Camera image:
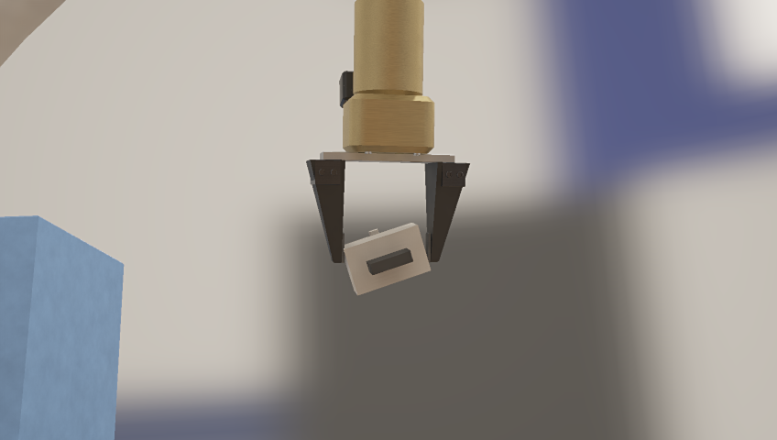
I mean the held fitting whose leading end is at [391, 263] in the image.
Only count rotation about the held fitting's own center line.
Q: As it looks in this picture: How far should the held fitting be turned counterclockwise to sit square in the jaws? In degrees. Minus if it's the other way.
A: -18.0
